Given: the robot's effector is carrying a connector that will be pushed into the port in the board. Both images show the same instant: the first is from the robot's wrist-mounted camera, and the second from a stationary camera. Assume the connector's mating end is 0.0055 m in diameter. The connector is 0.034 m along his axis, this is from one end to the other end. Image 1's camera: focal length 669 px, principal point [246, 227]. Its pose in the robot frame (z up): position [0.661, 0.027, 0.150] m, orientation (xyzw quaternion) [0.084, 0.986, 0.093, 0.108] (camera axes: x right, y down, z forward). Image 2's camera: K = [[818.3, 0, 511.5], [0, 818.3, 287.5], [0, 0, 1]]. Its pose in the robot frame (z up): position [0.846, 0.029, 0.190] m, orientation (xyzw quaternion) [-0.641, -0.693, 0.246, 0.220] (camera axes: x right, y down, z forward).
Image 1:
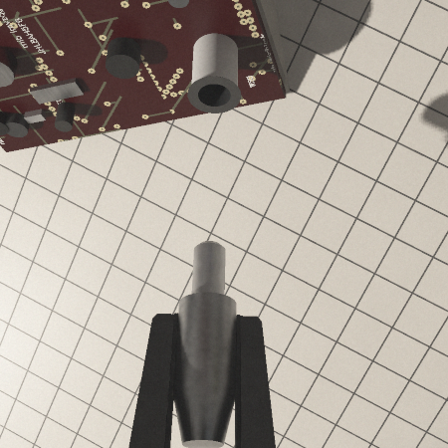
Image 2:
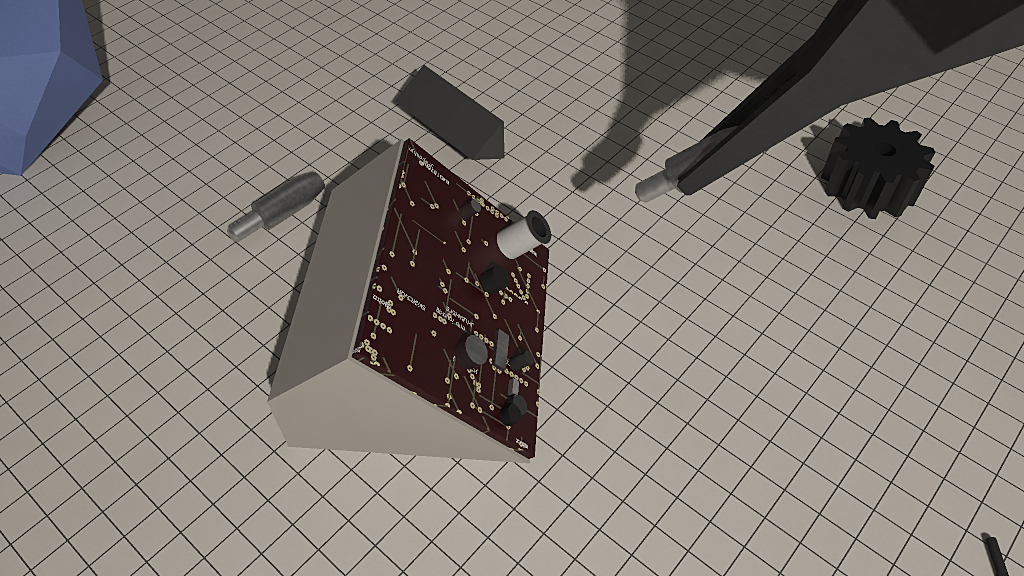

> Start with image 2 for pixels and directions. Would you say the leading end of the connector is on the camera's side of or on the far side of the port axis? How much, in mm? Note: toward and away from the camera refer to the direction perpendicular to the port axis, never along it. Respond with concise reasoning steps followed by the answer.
Image 2: tip at [639, 194], port at [539, 227]
Image 1: tip at [209, 246], port at [214, 95]
Let g be the gap along the axis, d the offset away from image 2's camera, and s the offset downward in image 2
s ≈ 5.3 mm
In image 2 it looks 26.5 mm out along the axis: 0.86 g + 0.52 d - 0.01 s = 26.5
In image 1 it looks 0.0 mm across the axis (right is positive): 0.94 d - 0.33 s = 0.0
Solving: g = 29.8 mm, d = 1.9 mm
Final answer: Far side, 1.9 mm
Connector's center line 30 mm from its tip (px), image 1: [203, 419]
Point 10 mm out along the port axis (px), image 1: [213, 136]
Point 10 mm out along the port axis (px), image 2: [566, 211]
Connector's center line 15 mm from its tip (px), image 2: [689, 168]
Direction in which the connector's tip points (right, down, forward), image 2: [-0.74, 0.36, 0.57]
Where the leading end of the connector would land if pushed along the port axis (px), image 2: [551, 242]
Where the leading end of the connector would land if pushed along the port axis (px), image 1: [213, 114]

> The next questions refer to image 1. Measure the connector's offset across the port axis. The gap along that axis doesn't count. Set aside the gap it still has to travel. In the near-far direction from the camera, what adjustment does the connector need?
Move it nearer the camera.

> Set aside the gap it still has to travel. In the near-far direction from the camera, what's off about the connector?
It's too far from the camera.
